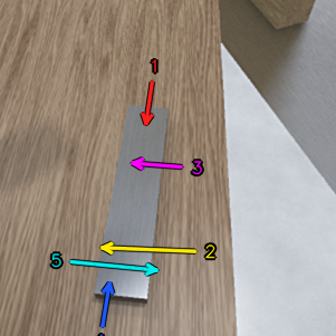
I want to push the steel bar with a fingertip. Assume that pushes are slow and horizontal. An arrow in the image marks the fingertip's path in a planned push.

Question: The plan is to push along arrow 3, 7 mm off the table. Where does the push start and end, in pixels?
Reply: From (181, 166) to (133, 163)

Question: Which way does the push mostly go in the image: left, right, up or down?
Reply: left

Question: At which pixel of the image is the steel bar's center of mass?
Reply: (136, 192)

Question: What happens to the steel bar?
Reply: It slides, and turns counterclockwise by about 20° (seen from above).
